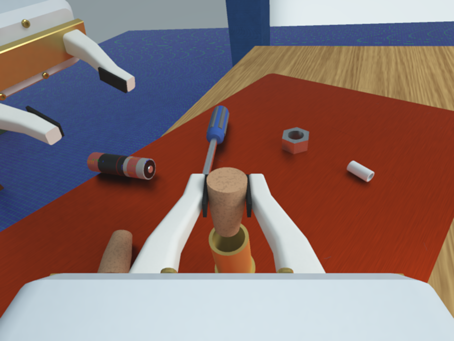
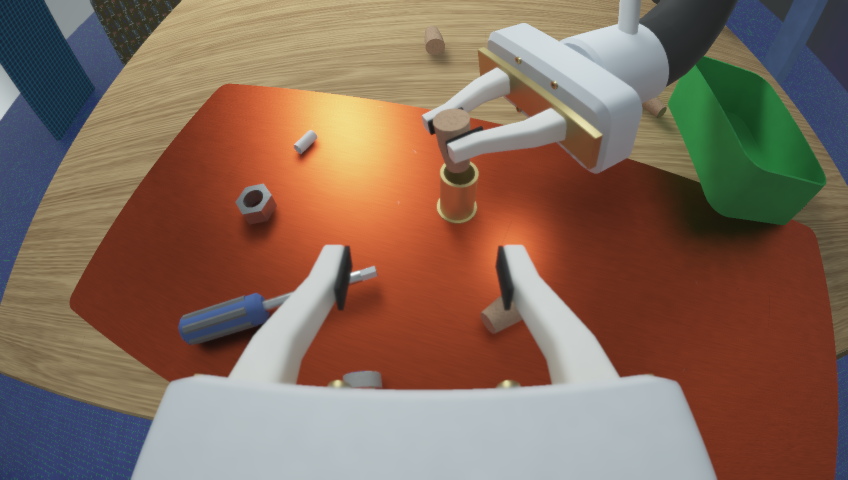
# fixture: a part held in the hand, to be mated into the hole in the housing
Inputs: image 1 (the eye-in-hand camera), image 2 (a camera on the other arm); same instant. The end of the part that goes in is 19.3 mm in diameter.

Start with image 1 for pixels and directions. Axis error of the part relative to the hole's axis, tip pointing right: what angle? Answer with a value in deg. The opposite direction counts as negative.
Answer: -8
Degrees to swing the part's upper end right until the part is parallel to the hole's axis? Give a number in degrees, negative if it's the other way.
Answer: -8
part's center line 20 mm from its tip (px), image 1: (227, 201)
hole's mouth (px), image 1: (228, 237)
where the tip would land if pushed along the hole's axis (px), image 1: (228, 235)
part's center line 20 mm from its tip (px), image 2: (454, 140)
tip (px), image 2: (457, 164)
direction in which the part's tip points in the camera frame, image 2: [0.16, 0.57, 0.81]
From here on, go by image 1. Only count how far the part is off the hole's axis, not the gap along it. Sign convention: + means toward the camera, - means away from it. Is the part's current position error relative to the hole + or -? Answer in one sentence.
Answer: The error is -.
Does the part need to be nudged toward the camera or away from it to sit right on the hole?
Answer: Toward it
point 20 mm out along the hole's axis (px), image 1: (224, 216)
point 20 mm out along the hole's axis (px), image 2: (460, 150)
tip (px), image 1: (227, 227)
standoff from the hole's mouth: 8.1 mm
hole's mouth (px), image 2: (459, 172)
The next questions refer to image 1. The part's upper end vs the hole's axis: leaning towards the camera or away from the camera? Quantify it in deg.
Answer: 4° away
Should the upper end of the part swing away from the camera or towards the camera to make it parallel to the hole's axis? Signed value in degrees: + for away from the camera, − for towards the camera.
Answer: -4
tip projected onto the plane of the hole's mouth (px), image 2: (457, 173)
